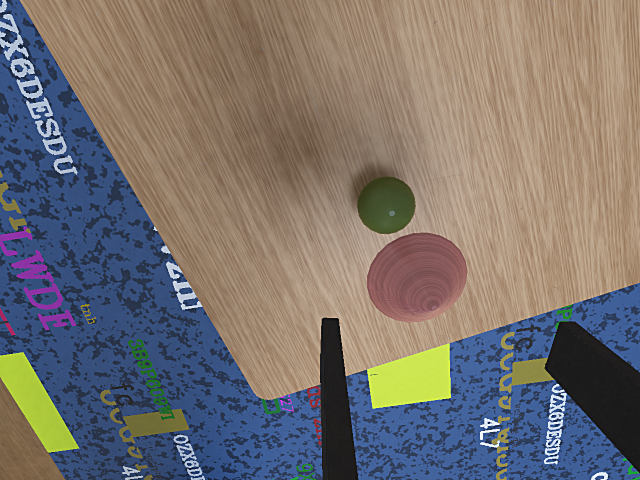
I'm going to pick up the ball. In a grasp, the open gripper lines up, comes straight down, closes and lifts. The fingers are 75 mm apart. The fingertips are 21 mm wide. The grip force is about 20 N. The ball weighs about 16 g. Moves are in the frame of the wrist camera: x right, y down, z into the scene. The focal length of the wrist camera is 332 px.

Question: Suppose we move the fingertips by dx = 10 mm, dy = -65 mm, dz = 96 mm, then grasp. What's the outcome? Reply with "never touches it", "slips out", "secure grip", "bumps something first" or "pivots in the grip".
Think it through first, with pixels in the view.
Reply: Open fingertips: (345, 192) and (461, 195)
Their height above the table: 20 mm
Way in: clear.
The fingers overlap it by 18 mm from their tips.
Width at the pads: 36 mm
Once gripped, the pads press on it about 10° from head-on.
Weight: about 16 g
Center of mass: (385, 205), 8 mm horizontally from the middle of where it's gripped
The pads can hold that.
Answer: secure grip

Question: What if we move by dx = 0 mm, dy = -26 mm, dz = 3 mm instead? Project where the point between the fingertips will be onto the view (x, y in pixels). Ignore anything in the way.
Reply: (440, 267)

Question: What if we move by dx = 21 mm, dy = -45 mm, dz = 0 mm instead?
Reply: (502, 215)

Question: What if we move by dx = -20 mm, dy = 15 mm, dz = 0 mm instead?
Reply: (388, 385)

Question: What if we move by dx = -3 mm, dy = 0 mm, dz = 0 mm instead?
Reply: (434, 342)

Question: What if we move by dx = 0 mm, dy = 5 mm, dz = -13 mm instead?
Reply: (460, 370)

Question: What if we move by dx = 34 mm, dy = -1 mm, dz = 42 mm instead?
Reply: (482, 313)

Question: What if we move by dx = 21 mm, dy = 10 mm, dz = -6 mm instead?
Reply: (512, 377)

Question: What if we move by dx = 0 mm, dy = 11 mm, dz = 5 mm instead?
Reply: (438, 367)
